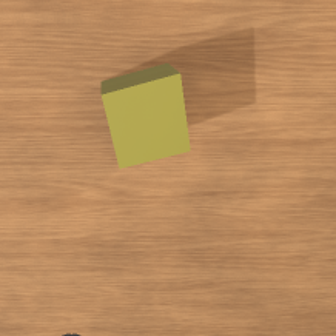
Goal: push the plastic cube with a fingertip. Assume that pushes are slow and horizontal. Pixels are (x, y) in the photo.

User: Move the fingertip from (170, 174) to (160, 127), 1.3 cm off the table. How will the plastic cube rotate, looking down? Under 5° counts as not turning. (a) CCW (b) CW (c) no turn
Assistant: a
